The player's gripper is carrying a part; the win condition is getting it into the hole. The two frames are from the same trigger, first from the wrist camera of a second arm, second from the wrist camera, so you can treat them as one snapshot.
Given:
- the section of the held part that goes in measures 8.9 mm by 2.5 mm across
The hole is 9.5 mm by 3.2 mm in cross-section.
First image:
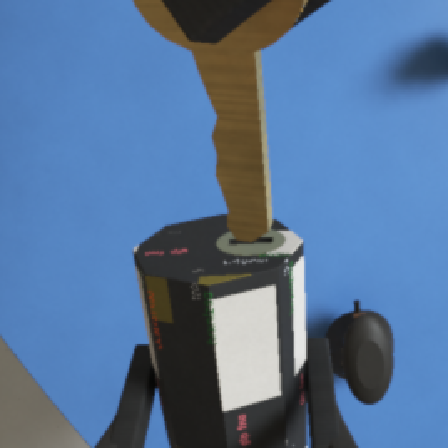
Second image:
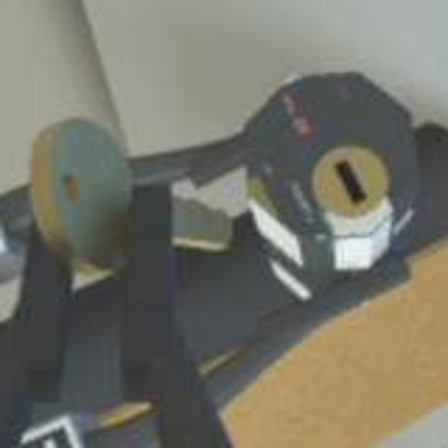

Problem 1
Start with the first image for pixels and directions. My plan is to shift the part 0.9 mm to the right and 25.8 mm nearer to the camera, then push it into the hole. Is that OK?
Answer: No. That move goes the wrong way. Tilt the part's tail end 21° further from the camera, pivoting on its tip. Roll it 17° anticlockwise, as seen from its tail end. Shift the part 0.9 mm to the right and 25.8 mm further from the camera. Then push it straight in.

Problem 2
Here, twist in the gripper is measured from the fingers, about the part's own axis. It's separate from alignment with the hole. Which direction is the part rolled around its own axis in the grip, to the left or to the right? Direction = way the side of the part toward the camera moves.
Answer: Right
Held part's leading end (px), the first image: [245, 235]
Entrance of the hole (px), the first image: [250, 241]
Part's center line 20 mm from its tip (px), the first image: [234, 135]
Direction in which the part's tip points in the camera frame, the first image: [0.07, 0.64, 0.77]
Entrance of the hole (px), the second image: [350, 182]
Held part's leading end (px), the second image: [225, 225]
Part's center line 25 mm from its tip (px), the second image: [157, 211]
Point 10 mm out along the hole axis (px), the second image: [350, 166]
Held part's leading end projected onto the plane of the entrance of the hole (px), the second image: [233, 241]
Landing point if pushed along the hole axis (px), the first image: [250, 299]

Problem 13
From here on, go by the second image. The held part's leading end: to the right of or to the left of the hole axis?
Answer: Left

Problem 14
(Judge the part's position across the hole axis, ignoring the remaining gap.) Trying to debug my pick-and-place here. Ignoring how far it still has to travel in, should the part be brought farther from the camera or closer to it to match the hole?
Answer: Farther

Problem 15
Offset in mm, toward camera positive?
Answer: 6.6 mm
